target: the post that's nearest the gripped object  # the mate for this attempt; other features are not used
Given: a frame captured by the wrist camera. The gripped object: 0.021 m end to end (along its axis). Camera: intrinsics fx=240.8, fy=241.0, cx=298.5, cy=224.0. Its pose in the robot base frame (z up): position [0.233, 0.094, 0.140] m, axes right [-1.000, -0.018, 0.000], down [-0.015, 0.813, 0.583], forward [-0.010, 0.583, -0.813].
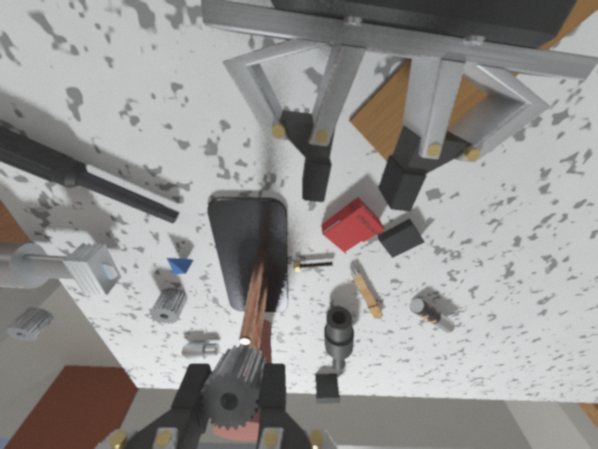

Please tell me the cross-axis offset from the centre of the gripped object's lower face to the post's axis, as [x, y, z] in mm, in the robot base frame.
[1.7, 0.5, 0.0]
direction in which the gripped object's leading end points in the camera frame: [0.03, -0.04, 1.00]

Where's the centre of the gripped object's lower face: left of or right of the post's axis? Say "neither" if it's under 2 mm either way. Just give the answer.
neither
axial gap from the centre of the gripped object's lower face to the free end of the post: 13 mm

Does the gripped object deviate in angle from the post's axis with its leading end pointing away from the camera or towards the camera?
away

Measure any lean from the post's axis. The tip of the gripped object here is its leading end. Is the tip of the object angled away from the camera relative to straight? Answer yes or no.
yes
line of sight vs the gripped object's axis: 35 deg

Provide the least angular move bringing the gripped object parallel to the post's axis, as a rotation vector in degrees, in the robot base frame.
[-33, -3, 0]
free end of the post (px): [244, 341]
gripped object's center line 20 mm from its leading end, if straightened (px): [234, 419]

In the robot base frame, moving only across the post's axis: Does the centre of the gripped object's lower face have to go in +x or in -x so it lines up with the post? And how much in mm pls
+x, 2 mm

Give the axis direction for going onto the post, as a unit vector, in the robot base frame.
[0.00, 0.00, -1.00]

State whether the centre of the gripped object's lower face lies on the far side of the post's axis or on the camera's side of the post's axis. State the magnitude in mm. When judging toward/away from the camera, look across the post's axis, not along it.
camera's side, 1 mm
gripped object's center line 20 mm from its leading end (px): [229, 399]
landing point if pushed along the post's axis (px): [248, 341]

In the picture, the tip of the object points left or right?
right

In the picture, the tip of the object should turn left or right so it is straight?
left
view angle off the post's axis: 62 deg
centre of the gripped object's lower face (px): [243, 367]
